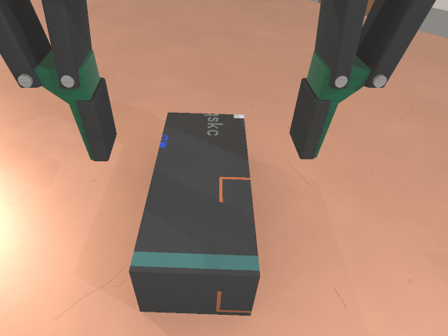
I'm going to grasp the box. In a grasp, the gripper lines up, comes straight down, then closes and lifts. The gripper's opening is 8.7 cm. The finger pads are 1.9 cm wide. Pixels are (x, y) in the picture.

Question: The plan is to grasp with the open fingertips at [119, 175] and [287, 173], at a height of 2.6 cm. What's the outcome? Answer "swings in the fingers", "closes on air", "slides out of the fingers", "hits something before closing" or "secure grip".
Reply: secure grip
